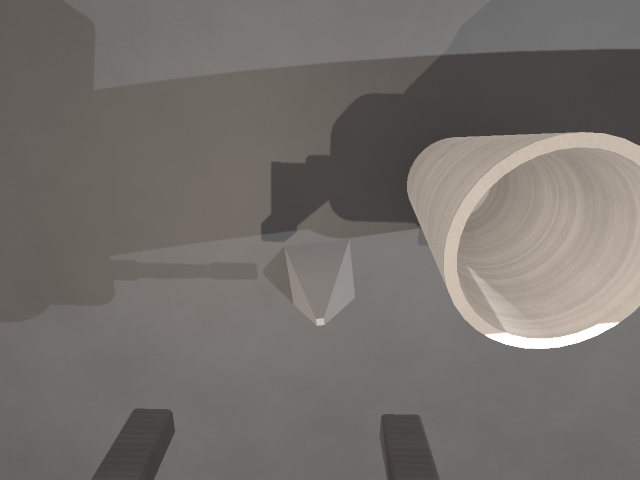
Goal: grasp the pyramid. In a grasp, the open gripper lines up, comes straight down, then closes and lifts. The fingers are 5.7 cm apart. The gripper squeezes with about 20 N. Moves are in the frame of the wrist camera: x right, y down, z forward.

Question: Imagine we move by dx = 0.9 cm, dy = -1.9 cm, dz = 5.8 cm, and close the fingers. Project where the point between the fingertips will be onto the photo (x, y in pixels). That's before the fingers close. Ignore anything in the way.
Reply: (314, 315)

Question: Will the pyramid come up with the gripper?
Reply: Yes
